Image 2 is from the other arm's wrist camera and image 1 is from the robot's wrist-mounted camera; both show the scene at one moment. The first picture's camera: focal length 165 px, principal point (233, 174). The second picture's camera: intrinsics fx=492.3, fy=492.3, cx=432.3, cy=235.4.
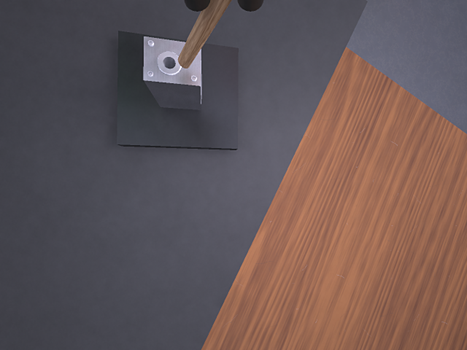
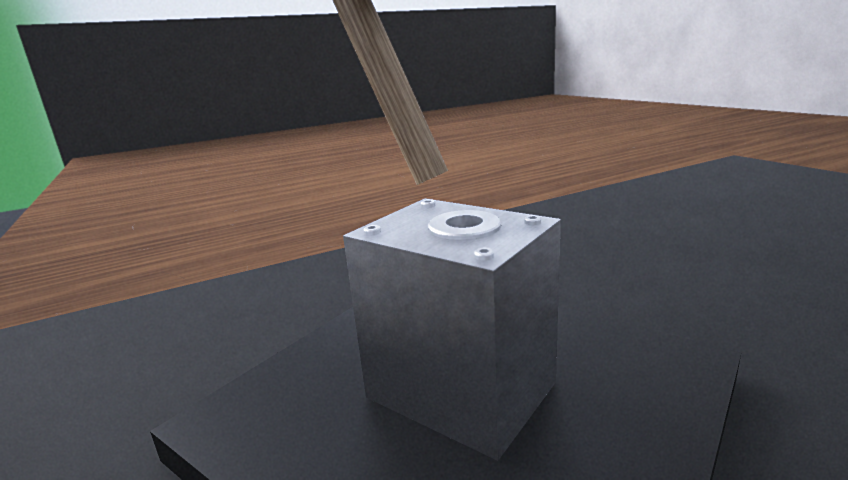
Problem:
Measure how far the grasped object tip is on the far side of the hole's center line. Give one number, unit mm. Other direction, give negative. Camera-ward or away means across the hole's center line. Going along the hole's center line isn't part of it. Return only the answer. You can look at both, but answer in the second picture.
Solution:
+10.9
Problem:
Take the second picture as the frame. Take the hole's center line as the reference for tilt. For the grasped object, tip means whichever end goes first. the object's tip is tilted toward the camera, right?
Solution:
yes
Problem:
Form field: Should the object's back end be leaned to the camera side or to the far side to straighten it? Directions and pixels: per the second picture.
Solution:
The back end should be leaned 14° to the camera side.
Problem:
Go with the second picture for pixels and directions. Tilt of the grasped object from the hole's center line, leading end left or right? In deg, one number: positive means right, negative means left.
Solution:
+21
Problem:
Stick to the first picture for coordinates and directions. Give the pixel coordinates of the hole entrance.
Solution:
(169, 62)
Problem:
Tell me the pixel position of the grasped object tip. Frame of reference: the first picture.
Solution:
(184, 62)
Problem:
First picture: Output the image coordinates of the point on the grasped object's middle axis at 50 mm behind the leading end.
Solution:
(214, 7)
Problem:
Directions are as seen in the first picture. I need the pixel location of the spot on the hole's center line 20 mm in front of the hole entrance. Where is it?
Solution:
(163, 43)
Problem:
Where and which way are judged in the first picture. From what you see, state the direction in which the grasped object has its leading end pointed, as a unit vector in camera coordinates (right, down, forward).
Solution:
[-0.58, 0.03, 0.82]
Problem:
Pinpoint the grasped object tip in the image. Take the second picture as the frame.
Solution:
(432, 177)
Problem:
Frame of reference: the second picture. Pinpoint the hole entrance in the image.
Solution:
(464, 221)
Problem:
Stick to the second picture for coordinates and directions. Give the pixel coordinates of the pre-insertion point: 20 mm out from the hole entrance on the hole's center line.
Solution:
(460, 145)
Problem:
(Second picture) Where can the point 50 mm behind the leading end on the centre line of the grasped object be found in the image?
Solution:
(355, 7)
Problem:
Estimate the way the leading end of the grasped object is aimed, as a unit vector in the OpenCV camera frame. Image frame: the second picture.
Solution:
[0.42, 0.90, 0.10]
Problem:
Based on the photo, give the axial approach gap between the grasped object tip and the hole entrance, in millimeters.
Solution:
9.4 mm
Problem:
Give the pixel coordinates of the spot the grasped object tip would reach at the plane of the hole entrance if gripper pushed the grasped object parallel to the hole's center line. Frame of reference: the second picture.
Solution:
(434, 210)
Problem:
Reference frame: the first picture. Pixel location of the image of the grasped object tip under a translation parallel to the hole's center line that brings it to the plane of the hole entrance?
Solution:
(185, 69)
